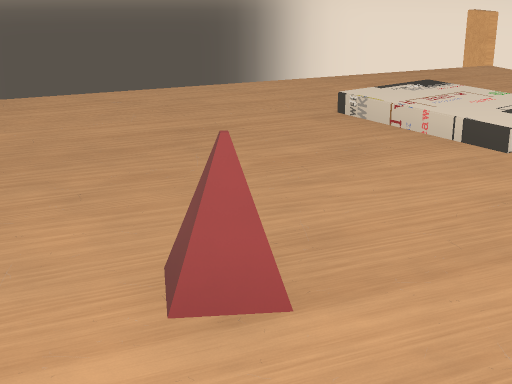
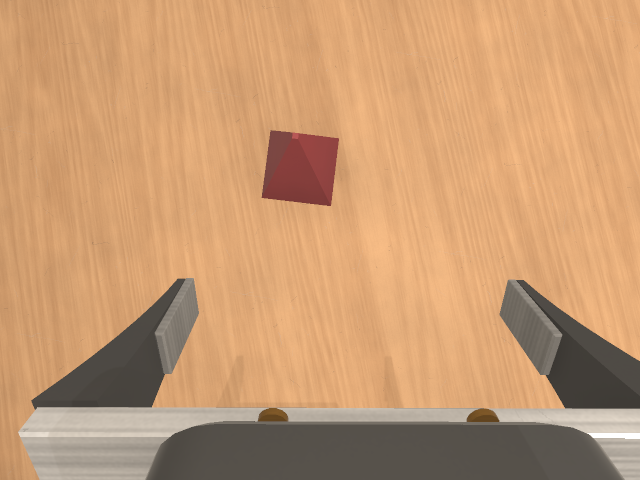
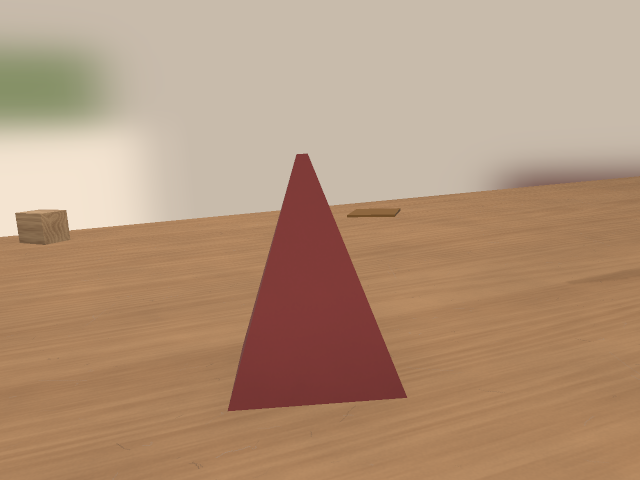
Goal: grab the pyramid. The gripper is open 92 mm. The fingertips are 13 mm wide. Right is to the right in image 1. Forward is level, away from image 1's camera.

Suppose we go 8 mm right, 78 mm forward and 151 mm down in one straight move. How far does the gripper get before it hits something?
All the way
